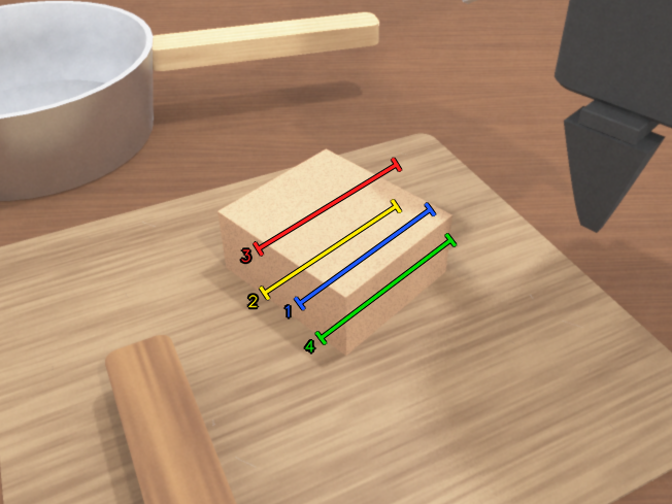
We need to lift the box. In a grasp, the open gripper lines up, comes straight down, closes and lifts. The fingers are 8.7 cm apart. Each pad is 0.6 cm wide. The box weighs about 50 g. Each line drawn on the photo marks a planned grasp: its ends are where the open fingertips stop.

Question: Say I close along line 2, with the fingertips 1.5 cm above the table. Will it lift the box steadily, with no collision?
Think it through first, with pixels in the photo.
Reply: Open fingertips: (264, 293) and (396, 206)
Way in: clear.
The fingers overlap it by 2.0 cm from their tips.
Width at the pads: 7.0 cm
Once gripped, the pads press on it head-on.
Weight: about 50 g
Center of mass: (335, 242), 0.1 cm horizontally from the middle of where it's gripped
The pads can hold that.
Answer: Yes
